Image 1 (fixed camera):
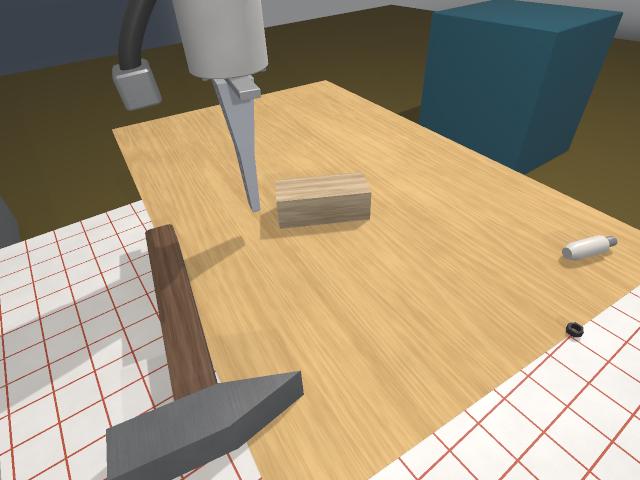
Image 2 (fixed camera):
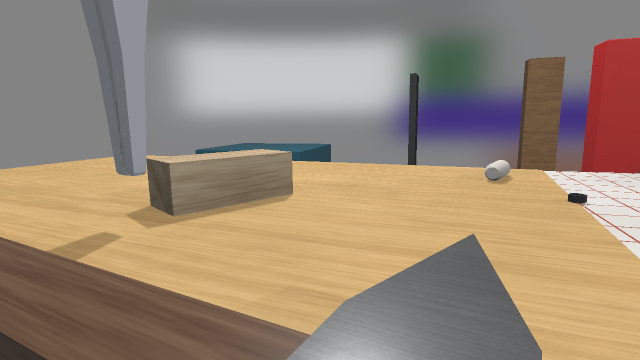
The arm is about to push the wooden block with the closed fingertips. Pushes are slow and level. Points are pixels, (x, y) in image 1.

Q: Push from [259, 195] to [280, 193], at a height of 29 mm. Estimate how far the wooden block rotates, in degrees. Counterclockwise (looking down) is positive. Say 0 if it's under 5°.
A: 0
